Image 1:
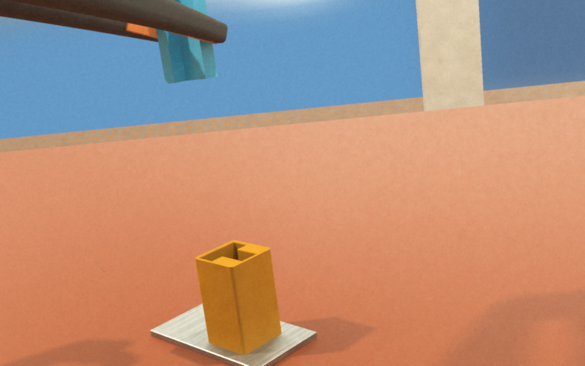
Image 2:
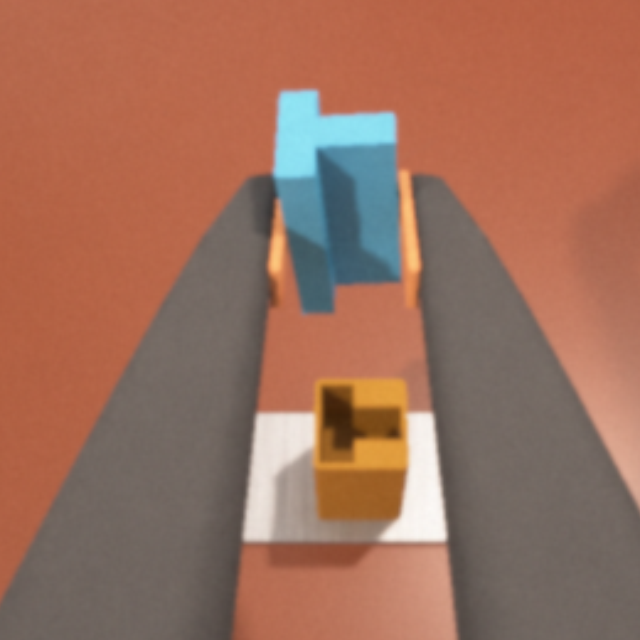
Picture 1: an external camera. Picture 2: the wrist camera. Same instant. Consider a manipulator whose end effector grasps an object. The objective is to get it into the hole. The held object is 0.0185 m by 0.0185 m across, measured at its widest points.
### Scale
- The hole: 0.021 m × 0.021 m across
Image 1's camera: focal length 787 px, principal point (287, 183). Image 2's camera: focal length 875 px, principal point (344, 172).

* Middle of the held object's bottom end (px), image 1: (197, 79)
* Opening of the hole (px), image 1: (232, 253)
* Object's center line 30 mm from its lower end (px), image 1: (184, 4)
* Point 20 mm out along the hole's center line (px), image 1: (226, 209)
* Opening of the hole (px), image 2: (361, 422)
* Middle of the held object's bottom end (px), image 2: (352, 270)
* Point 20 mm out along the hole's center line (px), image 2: (362, 388)
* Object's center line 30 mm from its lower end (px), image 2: (340, 165)
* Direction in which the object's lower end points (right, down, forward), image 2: [0.07, 0.66, 0.75]
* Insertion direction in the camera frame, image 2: [0.00, 0.63, 0.78]
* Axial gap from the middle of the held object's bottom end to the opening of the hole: 77.1 mm
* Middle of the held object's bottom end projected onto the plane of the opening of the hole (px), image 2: (350, 432)
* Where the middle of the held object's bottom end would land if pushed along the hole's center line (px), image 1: (223, 254)
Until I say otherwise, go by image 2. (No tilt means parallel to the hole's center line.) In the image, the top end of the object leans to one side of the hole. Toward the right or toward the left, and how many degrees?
Toward the left, 4°
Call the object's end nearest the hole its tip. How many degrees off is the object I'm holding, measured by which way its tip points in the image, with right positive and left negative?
4°
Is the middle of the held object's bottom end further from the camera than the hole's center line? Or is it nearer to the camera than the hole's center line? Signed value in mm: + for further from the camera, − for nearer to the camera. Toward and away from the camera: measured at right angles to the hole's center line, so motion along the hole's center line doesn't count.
-2.7
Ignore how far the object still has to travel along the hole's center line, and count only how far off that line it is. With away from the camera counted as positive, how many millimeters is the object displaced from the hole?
-2.7 mm
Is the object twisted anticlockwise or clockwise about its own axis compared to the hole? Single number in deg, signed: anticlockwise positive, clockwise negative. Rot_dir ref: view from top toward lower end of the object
0
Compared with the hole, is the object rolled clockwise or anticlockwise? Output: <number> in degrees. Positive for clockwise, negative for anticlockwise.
0
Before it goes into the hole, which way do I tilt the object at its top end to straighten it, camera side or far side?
Camera side
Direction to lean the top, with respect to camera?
Toward the camera.
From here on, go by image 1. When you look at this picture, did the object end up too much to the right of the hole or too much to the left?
left
